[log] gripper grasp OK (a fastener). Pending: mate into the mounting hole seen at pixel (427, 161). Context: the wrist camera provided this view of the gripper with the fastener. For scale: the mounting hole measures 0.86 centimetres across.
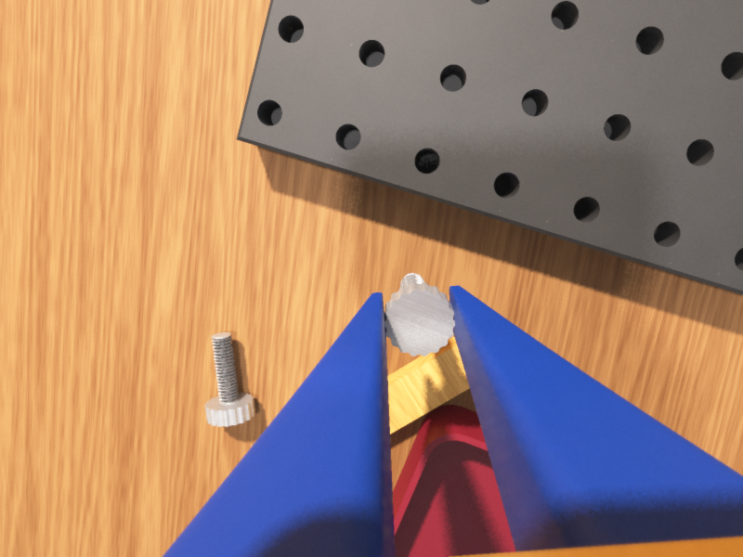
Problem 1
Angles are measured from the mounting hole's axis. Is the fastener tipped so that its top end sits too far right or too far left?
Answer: right
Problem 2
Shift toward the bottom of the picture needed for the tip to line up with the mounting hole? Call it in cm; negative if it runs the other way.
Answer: -3.94
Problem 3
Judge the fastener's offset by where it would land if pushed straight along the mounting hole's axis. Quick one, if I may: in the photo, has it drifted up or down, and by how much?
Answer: Down, 39.4 mm
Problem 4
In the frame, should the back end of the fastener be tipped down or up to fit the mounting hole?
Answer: up
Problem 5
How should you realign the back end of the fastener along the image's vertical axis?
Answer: Tilt it up
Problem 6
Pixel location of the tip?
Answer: (412, 284)
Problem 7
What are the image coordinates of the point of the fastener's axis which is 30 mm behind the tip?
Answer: (418, 318)
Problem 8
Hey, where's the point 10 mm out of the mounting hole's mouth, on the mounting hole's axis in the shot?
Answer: (427, 160)
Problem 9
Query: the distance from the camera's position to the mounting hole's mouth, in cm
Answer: 20.1 cm
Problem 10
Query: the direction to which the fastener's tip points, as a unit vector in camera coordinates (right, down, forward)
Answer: [0.01, -0.30, 0.95]
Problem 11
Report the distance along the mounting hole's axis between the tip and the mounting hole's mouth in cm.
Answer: Can't tell exactly from nearly end-on: probably 0.00 to 2.00 cm. A look from the side would settle it.
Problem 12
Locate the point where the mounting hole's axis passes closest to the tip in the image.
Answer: (427, 160)
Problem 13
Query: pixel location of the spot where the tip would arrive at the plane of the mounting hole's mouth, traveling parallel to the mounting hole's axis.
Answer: (412, 276)
